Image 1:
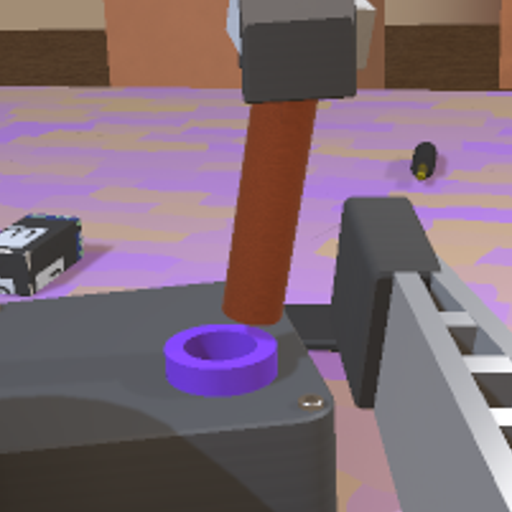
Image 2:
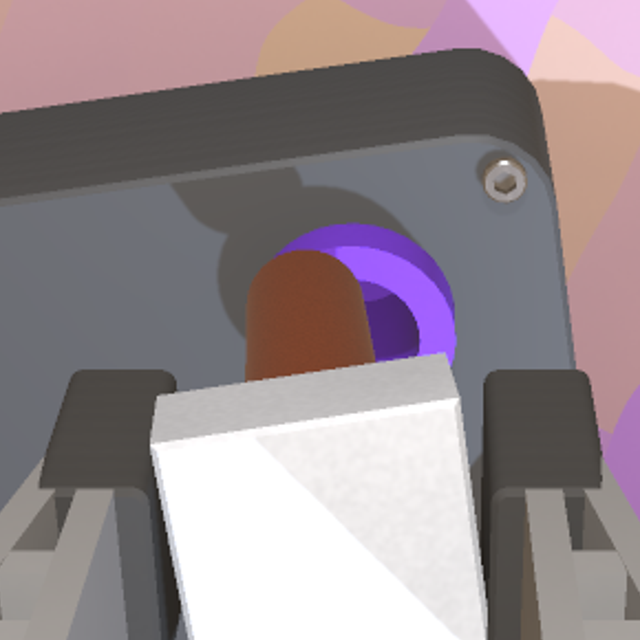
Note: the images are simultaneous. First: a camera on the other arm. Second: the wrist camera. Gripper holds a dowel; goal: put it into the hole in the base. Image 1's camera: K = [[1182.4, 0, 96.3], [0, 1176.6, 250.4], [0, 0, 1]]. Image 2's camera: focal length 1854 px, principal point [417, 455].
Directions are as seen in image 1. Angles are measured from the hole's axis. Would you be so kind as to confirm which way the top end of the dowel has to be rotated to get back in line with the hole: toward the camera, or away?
Away
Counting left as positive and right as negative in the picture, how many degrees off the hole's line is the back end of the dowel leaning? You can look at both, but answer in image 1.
-10°
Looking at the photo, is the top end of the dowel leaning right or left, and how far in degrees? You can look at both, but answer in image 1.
Right, 10°
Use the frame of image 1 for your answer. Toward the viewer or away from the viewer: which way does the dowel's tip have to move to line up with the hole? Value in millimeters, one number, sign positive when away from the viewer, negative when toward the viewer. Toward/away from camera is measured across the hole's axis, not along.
-5
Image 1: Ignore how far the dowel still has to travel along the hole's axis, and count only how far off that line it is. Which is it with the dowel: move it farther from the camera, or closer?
Move it closer to the camera, 5 mm.
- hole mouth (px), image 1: [220, 345]
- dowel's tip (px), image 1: [251, 311]
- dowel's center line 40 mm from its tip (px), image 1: [279, 133]
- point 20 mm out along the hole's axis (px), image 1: [215, 256]
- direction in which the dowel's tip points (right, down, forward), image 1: [-0.08, 0.91, 0.41]
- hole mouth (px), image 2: [352, 340]
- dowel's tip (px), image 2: [305, 306]
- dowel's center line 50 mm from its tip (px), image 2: [320, 472]
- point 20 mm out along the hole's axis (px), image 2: [346, 428]
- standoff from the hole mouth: 5 mm
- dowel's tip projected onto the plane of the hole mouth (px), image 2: [307, 284]
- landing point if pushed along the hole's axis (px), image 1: [252, 335]
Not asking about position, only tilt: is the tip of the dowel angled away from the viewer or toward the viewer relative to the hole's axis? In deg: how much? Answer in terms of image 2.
away, 10 degrees
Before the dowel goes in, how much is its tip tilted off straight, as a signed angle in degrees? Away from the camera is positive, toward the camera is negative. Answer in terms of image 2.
+10°
